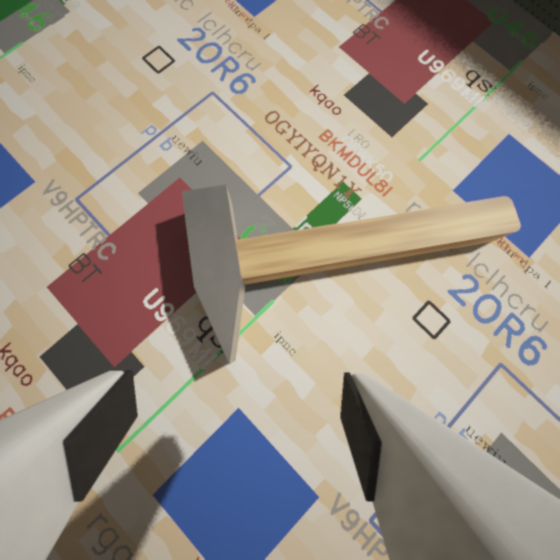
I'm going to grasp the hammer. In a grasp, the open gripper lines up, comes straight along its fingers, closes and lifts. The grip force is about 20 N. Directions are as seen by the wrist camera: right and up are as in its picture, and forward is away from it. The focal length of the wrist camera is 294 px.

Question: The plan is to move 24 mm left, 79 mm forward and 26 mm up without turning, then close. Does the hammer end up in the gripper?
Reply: Yes.

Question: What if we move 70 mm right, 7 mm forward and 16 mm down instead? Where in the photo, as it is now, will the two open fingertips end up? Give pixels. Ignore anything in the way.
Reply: (351, 431) and (538, 432)

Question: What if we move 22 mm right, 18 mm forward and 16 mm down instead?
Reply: (217, 416) and (388, 417)

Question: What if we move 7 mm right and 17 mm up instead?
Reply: (158, 340) and (362, 342)

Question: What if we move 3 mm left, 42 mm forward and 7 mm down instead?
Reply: (174, 373) and (316, 375)
